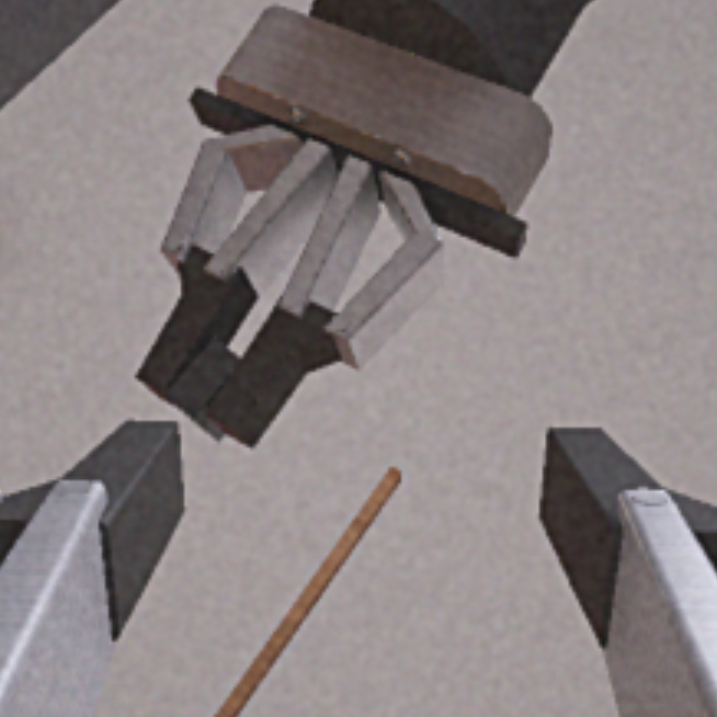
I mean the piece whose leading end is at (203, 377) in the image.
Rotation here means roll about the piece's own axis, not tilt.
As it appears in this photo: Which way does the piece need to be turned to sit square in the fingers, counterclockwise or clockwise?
Counterclockwise

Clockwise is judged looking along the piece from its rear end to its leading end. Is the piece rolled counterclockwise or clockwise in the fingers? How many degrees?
Counterclockwise, 9 deg
